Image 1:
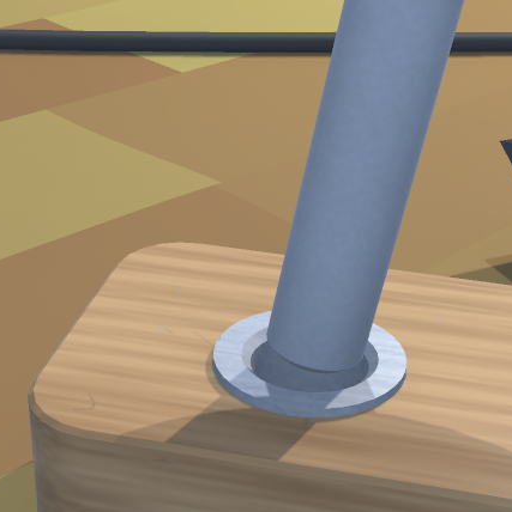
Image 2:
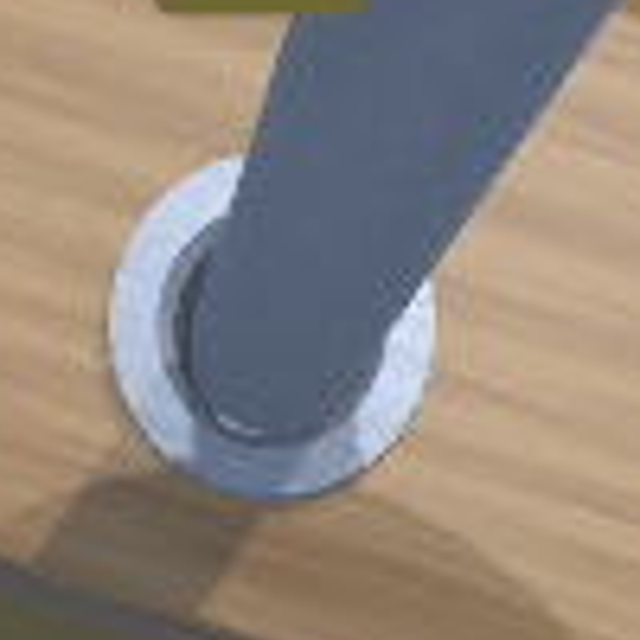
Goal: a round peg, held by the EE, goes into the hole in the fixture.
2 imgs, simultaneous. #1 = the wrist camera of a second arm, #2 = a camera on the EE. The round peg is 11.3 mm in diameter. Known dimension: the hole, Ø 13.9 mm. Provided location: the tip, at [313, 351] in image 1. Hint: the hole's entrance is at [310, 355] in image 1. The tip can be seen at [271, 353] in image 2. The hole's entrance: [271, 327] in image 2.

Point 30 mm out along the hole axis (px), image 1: [325, 107]
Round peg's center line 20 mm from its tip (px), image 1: [354, 192]
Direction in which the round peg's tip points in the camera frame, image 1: [-0.19, 0.81, 0.55]
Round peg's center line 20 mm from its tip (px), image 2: [324, 245]
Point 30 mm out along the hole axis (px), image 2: [263, 135]
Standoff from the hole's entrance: 1.8 mm
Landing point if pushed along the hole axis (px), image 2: [271, 361]
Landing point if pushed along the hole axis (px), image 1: [312, 365]
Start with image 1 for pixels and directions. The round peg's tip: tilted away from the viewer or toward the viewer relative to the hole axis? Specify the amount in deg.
1° toward
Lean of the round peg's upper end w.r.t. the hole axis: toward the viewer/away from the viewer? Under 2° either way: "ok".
ok
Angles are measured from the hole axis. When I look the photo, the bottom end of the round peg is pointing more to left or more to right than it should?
left
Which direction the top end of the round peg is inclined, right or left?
It is inclined to the right.
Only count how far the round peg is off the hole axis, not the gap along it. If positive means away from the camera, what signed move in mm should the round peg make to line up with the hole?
+2.2 mm
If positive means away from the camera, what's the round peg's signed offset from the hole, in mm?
-2.2 mm
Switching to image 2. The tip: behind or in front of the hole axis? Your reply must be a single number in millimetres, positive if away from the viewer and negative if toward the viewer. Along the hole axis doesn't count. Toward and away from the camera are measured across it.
-2.2
